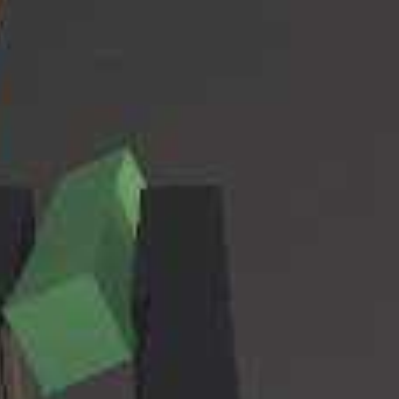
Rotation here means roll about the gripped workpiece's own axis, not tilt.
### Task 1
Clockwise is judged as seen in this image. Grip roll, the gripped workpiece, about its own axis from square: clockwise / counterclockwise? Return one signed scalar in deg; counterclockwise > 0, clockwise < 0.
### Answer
24.9
